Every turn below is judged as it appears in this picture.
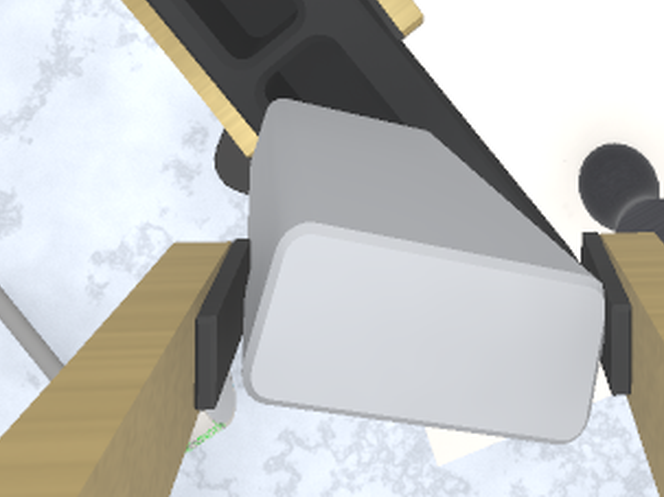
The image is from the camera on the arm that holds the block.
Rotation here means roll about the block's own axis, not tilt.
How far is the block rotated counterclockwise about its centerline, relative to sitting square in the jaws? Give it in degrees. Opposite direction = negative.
-15
